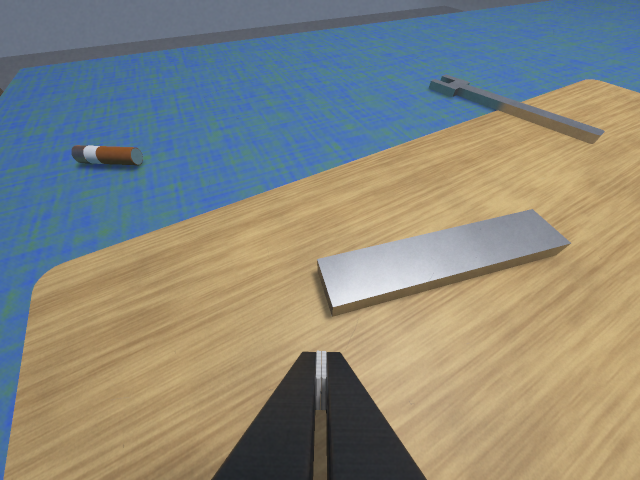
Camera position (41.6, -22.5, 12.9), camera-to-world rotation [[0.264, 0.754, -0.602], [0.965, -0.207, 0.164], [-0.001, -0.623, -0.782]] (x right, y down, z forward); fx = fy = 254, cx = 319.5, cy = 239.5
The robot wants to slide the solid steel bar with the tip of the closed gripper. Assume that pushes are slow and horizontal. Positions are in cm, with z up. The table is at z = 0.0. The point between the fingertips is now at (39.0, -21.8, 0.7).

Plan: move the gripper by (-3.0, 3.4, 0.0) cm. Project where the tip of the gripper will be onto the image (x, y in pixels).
(368, 286)

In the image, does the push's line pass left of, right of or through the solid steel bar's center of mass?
Left of it

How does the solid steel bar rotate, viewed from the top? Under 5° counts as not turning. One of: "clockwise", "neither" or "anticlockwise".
clockwise

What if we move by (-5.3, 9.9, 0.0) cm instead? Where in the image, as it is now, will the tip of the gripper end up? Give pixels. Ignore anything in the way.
(450, 230)

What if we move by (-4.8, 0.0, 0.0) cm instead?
(297, 273)

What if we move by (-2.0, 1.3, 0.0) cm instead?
(335, 315)
